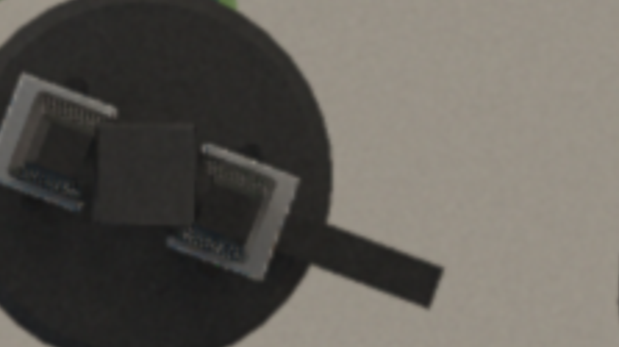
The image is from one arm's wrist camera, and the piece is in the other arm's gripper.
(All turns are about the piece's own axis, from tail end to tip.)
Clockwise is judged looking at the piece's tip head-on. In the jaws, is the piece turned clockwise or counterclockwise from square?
counterclockwise
